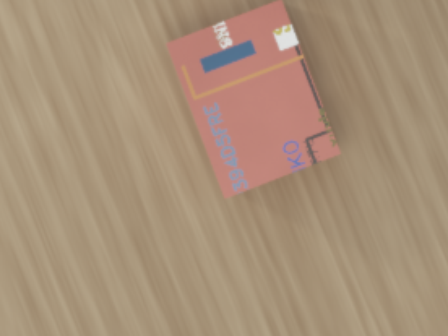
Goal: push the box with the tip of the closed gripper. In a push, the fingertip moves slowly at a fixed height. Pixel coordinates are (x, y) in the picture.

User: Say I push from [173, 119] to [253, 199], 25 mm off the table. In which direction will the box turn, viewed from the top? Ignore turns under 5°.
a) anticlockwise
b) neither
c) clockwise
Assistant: a
